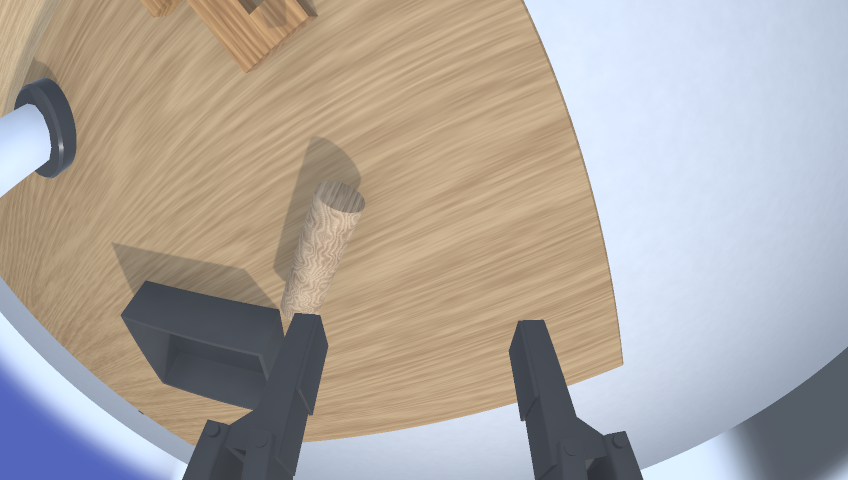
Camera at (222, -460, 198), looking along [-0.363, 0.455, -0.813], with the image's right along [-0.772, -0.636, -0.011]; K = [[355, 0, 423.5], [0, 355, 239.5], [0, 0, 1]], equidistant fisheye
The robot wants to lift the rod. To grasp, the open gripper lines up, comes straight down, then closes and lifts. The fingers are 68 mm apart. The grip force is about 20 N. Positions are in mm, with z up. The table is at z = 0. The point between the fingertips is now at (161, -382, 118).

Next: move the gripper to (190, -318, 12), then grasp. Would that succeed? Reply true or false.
true
